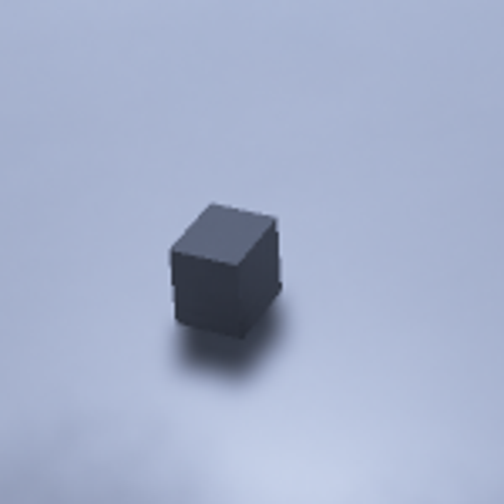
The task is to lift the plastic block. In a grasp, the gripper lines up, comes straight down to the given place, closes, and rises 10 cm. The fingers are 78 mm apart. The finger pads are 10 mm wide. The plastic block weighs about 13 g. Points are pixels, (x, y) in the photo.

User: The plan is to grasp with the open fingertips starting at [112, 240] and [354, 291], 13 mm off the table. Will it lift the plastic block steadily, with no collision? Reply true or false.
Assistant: true
